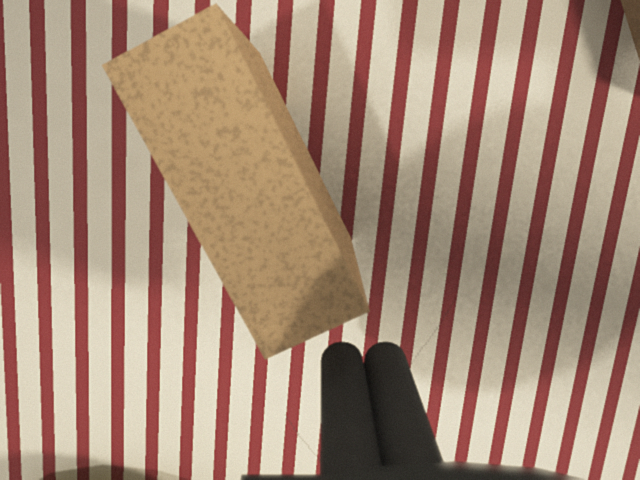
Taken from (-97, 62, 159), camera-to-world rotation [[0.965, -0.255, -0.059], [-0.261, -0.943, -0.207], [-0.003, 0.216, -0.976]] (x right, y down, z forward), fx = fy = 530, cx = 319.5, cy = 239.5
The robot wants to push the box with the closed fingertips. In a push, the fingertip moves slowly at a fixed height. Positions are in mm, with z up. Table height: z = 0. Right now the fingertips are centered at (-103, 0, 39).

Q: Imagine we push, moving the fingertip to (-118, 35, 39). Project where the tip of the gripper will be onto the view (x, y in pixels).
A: (263, 260)

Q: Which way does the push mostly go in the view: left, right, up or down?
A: up

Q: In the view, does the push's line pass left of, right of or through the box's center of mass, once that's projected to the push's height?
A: Left of it

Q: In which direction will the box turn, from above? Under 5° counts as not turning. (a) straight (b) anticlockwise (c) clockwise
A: c

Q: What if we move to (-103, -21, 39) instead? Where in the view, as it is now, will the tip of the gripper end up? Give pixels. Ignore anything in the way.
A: (383, 455)

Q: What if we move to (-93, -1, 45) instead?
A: (407, 384)
